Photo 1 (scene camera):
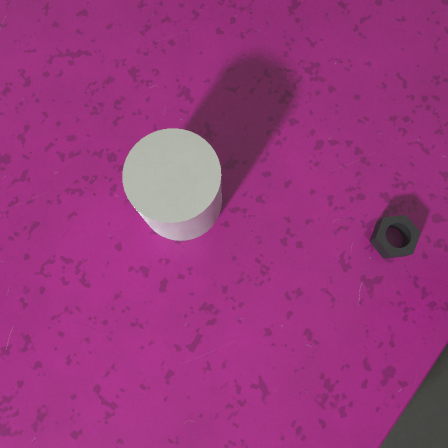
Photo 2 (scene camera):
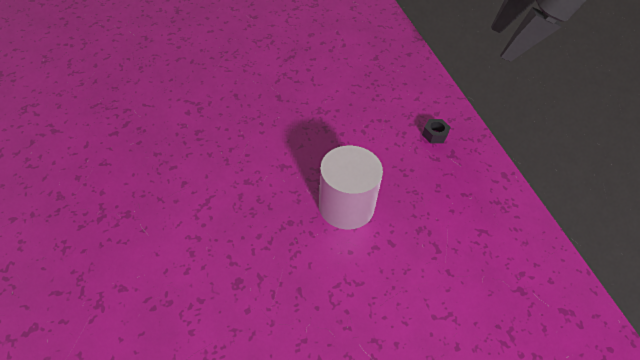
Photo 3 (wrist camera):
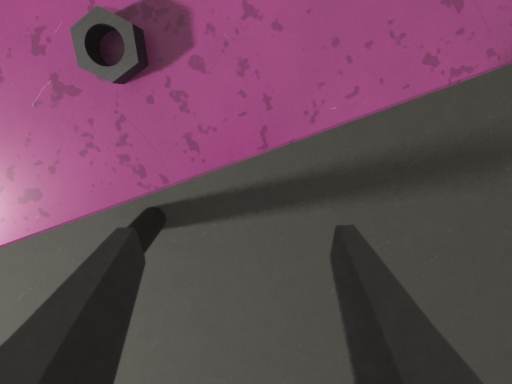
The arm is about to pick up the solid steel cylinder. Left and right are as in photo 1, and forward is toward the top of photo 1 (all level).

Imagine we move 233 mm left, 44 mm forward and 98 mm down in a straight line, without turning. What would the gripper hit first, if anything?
The solid steel cylinder
